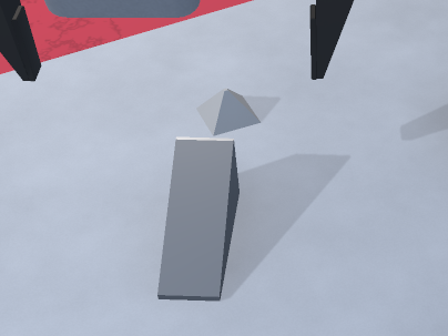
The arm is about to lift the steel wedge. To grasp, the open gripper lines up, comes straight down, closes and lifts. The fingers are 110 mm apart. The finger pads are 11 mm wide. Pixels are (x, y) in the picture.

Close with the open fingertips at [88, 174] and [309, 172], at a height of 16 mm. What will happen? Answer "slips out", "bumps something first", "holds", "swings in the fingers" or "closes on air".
holds
